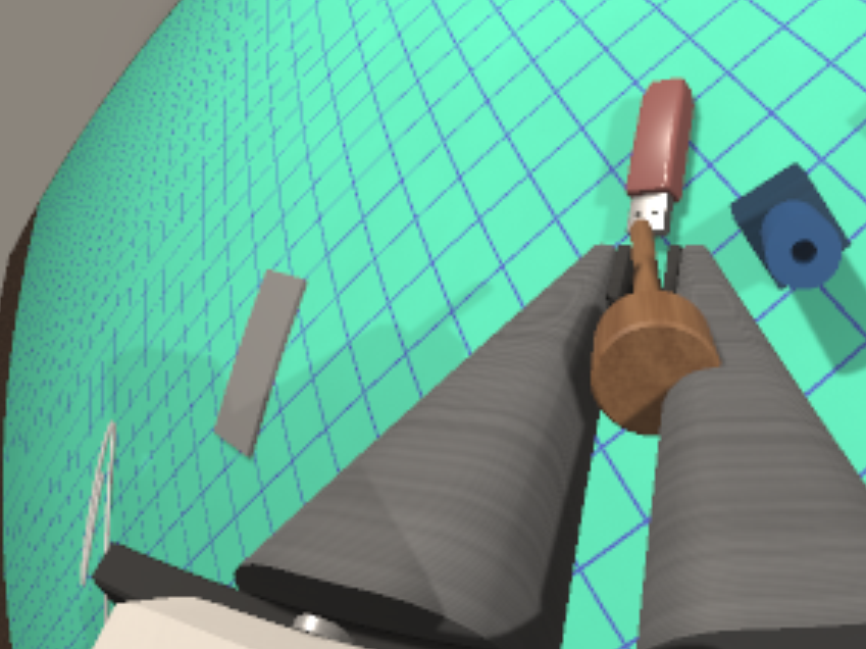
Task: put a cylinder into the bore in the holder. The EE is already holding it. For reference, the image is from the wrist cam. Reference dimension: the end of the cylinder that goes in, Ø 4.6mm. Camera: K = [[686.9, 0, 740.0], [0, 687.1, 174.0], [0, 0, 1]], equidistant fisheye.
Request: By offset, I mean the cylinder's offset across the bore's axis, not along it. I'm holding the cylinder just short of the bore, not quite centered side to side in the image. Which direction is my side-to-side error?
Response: Leftward.
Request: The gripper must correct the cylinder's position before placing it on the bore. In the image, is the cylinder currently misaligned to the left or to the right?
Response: To the left
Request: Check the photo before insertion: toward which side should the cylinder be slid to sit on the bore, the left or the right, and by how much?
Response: The right, 34.9 mm
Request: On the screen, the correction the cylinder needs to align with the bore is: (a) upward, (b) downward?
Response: (b) downward
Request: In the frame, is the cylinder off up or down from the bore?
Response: up
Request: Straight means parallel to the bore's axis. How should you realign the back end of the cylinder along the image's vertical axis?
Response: Tilt it up
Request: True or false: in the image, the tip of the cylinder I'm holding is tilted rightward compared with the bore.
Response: False
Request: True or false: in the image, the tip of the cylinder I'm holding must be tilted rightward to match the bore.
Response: True
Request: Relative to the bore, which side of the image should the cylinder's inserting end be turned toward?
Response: Right
